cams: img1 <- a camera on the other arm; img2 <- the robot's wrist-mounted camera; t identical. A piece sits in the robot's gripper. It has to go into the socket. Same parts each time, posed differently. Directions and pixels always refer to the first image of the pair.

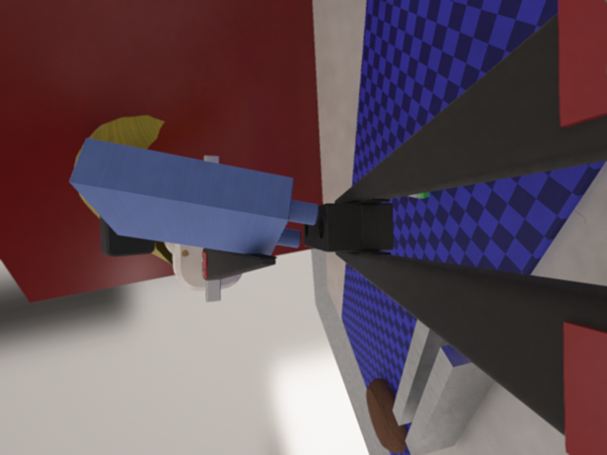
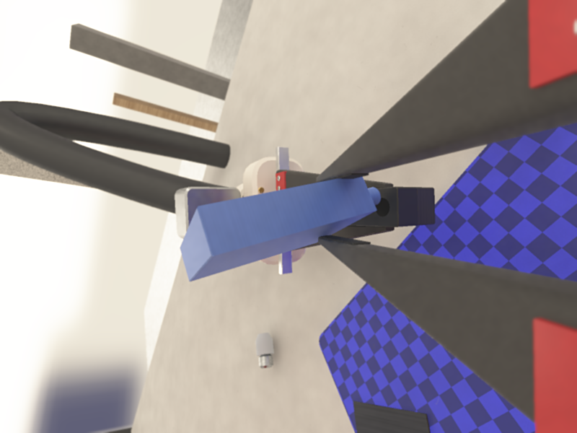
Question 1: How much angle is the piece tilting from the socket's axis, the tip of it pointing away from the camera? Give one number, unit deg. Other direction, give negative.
0.4

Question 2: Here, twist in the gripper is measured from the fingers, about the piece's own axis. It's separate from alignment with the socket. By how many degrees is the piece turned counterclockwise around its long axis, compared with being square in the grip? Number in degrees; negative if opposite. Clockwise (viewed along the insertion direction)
19.6

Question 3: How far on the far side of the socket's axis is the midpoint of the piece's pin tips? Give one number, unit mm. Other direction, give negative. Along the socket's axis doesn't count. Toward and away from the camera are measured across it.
0.0

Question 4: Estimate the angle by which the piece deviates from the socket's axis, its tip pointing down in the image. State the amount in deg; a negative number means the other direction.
10.3

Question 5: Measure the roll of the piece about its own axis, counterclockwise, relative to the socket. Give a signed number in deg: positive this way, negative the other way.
19.6

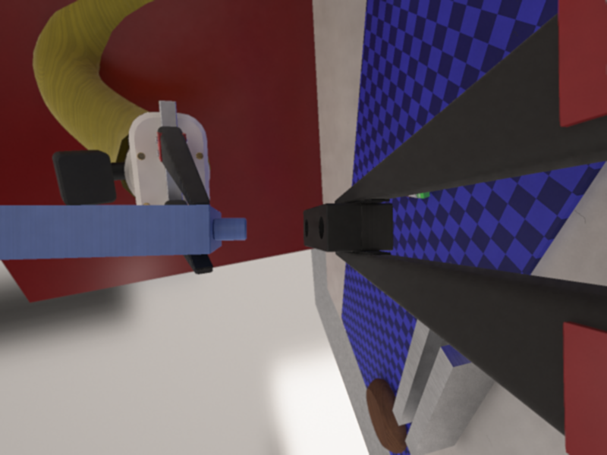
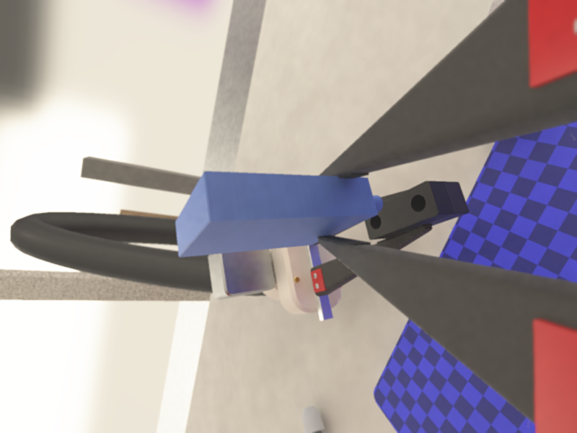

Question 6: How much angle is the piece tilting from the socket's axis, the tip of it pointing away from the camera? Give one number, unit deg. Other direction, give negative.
-0.2

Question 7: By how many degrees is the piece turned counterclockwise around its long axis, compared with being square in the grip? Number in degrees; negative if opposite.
18.5

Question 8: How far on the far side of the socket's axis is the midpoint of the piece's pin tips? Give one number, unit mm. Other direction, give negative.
0.0

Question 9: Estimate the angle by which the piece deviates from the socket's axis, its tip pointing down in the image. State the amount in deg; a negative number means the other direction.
0.0

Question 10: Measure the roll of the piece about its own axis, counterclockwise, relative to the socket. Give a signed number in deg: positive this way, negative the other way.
0.0

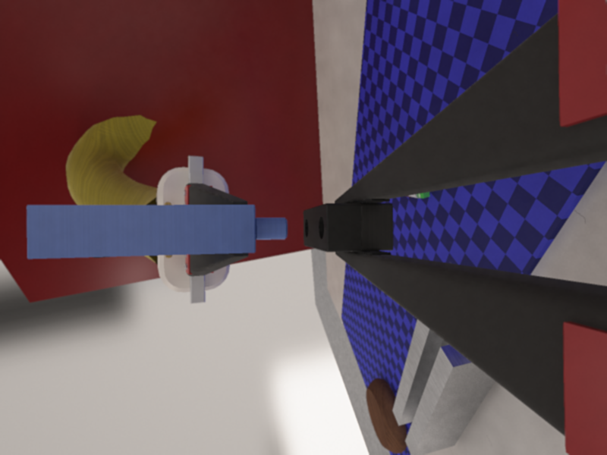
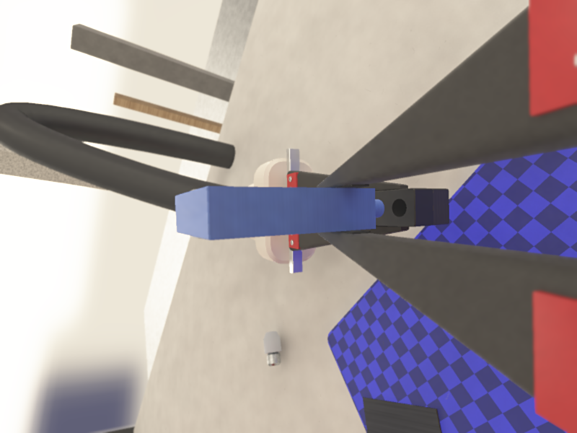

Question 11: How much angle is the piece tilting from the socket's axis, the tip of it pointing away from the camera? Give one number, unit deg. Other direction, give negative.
0.0

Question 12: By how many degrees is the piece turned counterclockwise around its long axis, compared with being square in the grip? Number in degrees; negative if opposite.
0.0

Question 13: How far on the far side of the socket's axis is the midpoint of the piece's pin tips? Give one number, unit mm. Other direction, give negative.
0.0

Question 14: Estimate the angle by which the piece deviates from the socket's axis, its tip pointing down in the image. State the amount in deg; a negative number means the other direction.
0.0

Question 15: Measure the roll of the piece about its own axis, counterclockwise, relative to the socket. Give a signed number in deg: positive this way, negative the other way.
0.0
